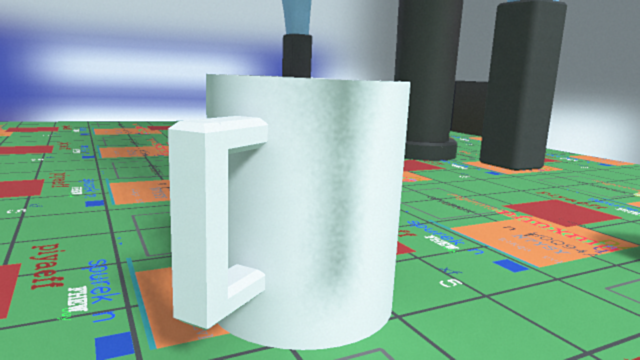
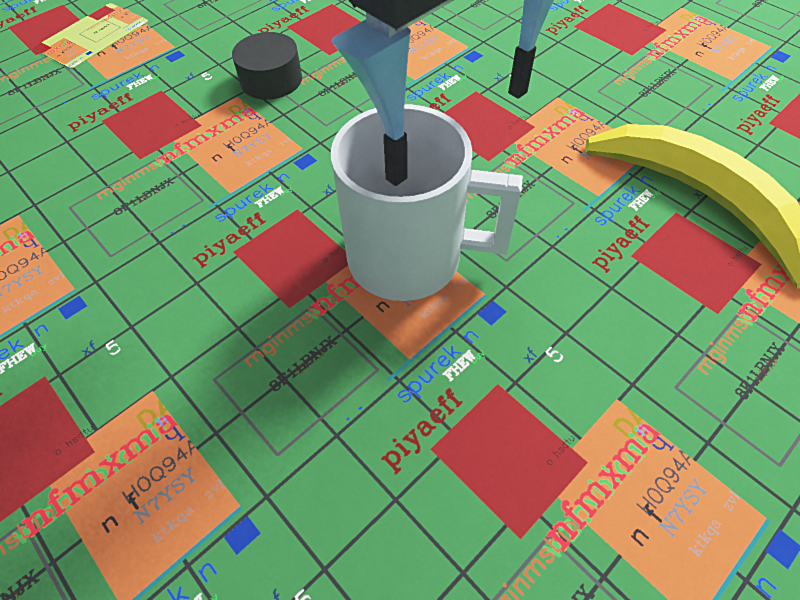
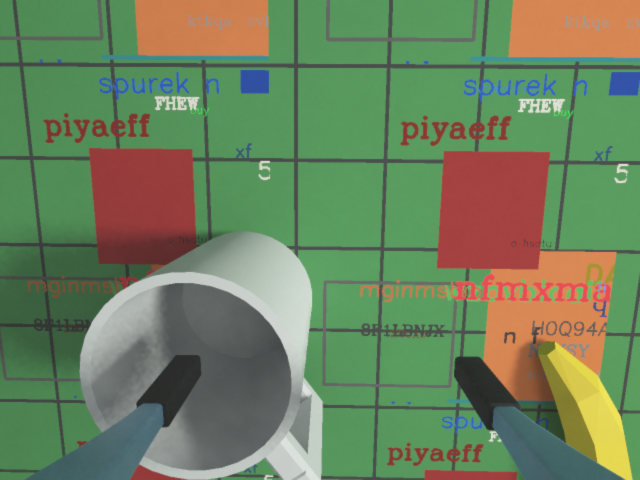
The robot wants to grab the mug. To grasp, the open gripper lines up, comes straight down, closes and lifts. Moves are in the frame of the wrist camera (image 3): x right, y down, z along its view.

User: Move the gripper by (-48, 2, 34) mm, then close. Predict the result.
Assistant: It's held firmly, and lifts cleanly.

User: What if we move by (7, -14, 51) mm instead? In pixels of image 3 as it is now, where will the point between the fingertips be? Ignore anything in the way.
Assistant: (339, 305)

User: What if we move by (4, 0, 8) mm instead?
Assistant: (337, 359)

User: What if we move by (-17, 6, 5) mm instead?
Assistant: (280, 376)

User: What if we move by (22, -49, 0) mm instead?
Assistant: (387, 229)

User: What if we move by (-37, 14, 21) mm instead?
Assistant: (237, 383)

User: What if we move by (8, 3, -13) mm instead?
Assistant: (351, 387)
